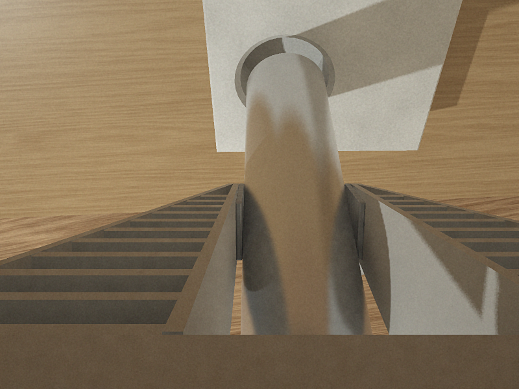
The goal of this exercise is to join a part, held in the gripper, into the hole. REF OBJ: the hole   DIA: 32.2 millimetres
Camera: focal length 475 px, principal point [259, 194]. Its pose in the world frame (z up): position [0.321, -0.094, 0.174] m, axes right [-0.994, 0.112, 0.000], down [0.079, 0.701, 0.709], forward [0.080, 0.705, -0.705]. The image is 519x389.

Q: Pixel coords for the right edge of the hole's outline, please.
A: [329, 77]

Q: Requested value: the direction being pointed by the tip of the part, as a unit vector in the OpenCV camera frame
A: [-0.01, -0.71, 0.70]

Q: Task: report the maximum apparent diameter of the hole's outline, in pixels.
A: 89 px

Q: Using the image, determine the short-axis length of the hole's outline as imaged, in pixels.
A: 77 px

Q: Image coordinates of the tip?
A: [285, 88]

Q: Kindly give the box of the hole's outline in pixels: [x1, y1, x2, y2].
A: [240, 40, 329, 117]

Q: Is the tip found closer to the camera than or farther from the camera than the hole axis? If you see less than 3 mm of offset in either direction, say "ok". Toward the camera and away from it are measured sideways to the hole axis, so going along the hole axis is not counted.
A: ok

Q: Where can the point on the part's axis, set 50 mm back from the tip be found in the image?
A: [293, 190]

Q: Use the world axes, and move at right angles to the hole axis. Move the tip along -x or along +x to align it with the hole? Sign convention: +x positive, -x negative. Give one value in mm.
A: 0.2

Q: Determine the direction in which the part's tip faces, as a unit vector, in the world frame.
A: [0.01, 0.00, -1.00]

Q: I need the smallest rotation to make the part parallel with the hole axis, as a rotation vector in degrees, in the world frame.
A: [0, 0, 0]

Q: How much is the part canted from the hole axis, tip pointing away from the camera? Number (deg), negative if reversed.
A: 0

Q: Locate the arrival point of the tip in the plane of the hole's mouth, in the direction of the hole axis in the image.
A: [284, 77]

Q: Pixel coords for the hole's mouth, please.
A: [284, 81]

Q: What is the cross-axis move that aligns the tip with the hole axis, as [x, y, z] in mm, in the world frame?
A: [0.2, 1.9, 0.0]

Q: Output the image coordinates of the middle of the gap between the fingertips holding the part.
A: [293, 208]

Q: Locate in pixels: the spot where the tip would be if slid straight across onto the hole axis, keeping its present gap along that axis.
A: [285, 93]
